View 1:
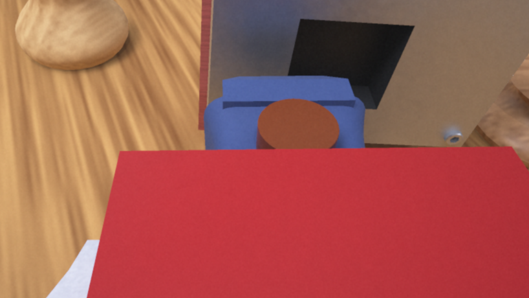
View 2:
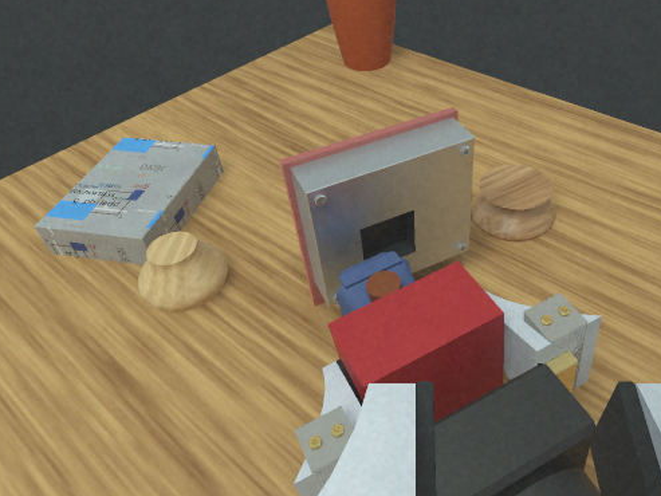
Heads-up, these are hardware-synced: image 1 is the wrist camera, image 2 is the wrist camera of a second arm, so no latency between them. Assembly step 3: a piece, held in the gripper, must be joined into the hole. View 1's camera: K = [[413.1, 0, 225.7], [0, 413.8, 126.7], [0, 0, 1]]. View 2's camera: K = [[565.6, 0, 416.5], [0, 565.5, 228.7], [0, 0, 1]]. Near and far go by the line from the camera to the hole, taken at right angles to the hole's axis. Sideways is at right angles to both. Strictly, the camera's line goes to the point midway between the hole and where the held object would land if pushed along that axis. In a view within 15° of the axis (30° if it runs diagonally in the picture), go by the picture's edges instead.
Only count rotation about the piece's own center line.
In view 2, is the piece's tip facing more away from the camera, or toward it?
away
